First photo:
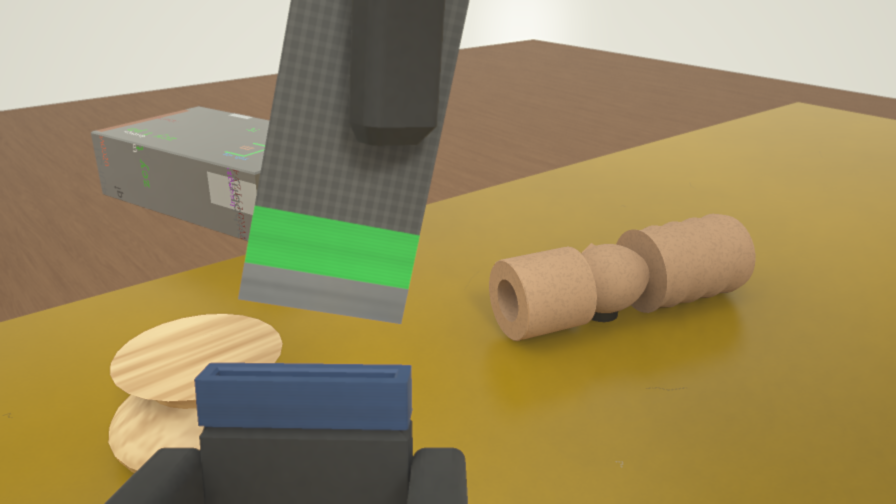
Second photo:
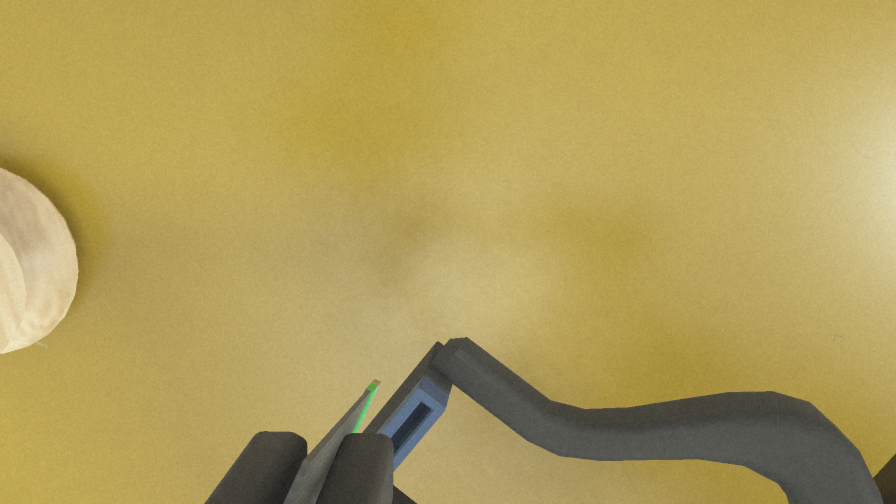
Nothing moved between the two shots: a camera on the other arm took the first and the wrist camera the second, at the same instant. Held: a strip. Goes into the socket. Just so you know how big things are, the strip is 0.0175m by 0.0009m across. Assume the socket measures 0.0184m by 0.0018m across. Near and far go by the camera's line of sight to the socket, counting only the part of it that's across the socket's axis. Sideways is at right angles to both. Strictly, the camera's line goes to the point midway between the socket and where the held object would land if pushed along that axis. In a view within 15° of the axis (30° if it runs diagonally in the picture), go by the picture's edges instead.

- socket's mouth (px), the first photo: (305, 372)
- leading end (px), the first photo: (321, 310)
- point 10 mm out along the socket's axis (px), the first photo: (300, 277)
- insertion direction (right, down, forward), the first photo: [0.01, 0.97, 0.23]
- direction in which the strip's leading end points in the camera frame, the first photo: [-0.21, 0.96, 0.16]
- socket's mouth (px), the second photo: (386, 454)
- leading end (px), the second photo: (350, 440)
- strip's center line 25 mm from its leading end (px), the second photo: (314, 490)
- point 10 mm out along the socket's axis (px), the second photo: (372, 487)
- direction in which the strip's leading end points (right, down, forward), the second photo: [0.02, 0.04, 1.00]
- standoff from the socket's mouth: 5 mm
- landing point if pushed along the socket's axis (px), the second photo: (358, 426)
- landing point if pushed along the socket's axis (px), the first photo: (323, 353)
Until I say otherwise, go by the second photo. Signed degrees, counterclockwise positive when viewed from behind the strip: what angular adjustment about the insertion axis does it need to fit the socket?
-14
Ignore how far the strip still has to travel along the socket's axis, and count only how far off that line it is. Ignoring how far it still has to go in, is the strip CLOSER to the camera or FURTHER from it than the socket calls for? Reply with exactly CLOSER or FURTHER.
CLOSER
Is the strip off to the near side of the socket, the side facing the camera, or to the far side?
near
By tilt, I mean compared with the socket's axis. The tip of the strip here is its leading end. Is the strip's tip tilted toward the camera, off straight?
No.
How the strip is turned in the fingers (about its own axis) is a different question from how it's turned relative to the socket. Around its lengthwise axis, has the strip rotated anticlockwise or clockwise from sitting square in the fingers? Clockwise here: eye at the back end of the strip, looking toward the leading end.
clockwise
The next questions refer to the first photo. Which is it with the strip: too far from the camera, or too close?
Too far from the camera, 5 mm.
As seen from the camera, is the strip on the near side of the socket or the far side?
far
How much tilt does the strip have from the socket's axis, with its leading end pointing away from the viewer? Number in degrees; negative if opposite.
-1
